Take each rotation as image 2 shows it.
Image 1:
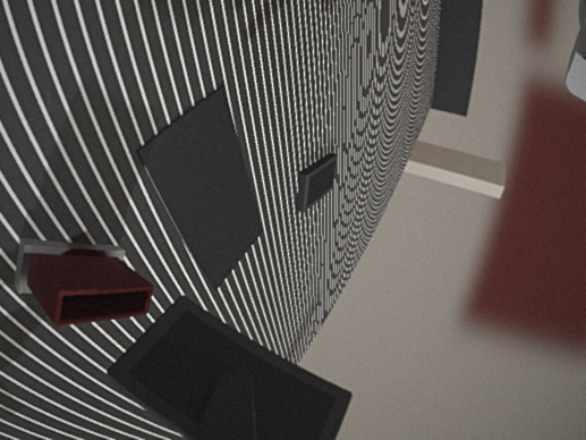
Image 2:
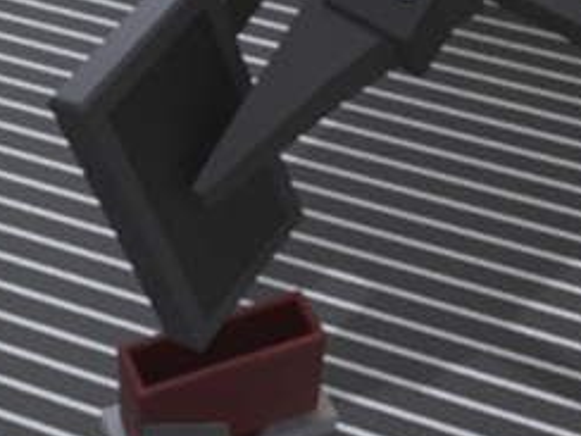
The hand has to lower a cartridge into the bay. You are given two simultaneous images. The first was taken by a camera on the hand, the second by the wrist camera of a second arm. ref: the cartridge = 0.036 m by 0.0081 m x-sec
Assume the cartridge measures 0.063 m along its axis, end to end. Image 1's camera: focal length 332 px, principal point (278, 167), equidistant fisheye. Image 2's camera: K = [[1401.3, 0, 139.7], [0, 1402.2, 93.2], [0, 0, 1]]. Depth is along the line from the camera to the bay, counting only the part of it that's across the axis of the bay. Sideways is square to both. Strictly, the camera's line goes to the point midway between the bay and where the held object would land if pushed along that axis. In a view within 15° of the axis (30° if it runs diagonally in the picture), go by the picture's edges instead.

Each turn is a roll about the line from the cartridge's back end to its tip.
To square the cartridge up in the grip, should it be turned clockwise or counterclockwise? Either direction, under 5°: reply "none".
none
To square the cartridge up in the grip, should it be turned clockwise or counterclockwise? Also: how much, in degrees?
clockwise, 3°
